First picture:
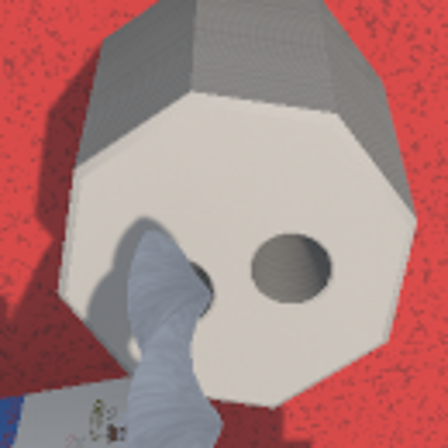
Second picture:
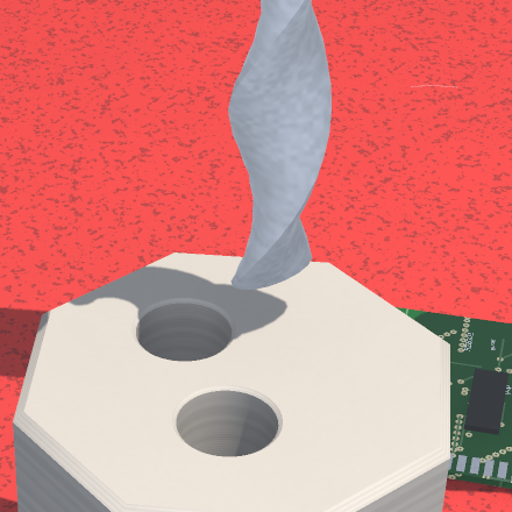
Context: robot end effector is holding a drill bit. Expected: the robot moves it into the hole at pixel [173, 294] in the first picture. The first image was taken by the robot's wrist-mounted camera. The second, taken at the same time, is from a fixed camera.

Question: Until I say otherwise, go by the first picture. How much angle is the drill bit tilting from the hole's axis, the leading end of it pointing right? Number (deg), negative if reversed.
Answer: -3
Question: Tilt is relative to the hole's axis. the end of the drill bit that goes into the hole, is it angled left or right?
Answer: left
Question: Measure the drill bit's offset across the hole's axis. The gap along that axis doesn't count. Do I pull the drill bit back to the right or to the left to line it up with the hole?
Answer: right
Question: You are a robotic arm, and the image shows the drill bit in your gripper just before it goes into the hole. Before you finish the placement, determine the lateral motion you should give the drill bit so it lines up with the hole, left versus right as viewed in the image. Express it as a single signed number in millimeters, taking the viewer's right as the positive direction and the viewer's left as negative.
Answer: +1.1 mm
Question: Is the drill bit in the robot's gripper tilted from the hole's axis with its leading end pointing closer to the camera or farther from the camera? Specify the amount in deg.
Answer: Closer, 1 degree
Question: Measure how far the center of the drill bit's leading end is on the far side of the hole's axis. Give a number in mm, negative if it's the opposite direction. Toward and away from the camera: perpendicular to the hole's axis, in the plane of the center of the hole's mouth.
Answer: -10.1
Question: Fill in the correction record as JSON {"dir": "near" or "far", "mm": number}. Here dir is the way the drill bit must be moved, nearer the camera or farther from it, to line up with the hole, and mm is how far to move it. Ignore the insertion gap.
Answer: {"dir": "far", "mm": 10.1}
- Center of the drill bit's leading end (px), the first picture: x=168, y=260
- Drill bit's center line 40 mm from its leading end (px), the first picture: x=174, y=441
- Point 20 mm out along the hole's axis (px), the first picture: x=168, y=372
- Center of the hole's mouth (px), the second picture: x=183, y=328
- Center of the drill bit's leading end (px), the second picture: x=271, y=269
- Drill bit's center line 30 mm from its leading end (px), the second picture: x=282, y=48
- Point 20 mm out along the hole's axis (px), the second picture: x=186, y=188
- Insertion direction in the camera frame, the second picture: [0.05, 0.75, 0.66]
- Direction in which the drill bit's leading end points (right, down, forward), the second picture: [0.07, 0.71, 0.70]
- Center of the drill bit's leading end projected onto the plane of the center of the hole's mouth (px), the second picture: x=268, y=324
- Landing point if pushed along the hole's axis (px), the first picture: x=170, y=232
